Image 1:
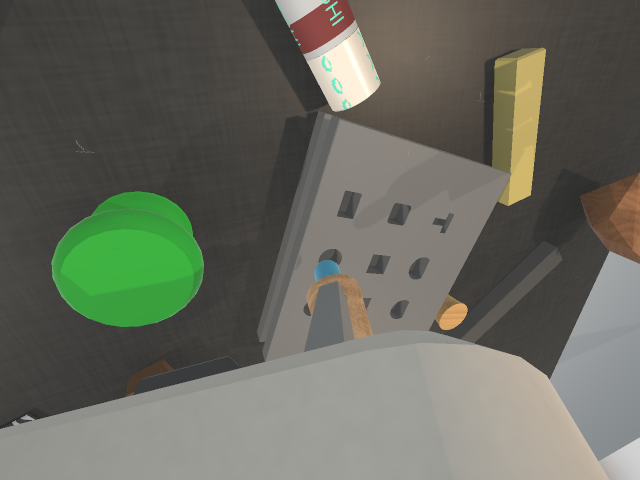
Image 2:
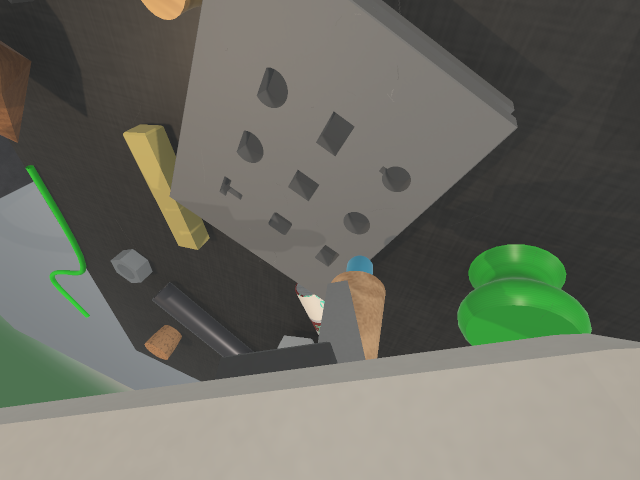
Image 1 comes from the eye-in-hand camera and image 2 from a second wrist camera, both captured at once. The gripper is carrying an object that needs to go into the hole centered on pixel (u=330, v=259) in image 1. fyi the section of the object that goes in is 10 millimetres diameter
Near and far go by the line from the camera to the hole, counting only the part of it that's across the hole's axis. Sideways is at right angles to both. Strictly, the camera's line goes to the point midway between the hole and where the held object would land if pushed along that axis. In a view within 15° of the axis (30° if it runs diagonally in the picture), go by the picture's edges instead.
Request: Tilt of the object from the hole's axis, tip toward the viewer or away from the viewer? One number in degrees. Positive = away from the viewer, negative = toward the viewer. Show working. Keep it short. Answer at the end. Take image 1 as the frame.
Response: Tip at [325, 268]
10 mm back along its center line: [330, 285]
If it were straight, that would be at [335, 282]
The difference has a component of 0.1 px away from the viewer
At about 2.03 px/mm, that's 0.1 / 2.03 = 0.0 mm
Its rear end leans asin(0.0 / 10) = 0° that way
=> 0

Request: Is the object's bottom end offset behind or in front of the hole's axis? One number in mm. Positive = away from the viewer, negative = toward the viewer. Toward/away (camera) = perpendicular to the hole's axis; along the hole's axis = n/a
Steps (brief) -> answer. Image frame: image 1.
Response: Image 1: tip at [325, 268], hole at [330, 259]
Image 2: tip at [360, 263], hole at [356, 223]
Let g be the gap along the axis, d the offset away from image 1's camera, and s the offset to the right in image 1
s ≈ -3.5 mm
In image 1 it looks 1.6 mm out along the axis: 0.62 g + 0.78 d + 0.02 s = 1.6
In image 2 it looks 13.5 mm out along the axis: 0.65 g - 0.63 d + 0.44 s = 13.5
Solving: g = 14.2 mm, d = -9.2 mm
=> -9.2
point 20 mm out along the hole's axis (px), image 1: [348, 285]
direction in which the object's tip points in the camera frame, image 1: [-0.17, -0.57, 0.81]
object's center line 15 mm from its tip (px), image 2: [357, 291]
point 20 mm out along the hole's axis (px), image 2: [341, 255]
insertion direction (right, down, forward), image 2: [0.36, -0.62, 0.70]
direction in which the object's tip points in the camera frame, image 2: [0.17, -0.60, 0.78]
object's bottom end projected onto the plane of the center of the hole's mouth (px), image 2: [369, 240]
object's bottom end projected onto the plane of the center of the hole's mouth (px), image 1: [314, 250]

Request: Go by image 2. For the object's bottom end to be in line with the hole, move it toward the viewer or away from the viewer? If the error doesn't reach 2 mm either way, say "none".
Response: toward

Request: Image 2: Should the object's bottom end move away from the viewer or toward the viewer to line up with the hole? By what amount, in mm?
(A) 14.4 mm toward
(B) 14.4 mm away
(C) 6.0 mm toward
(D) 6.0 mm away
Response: C
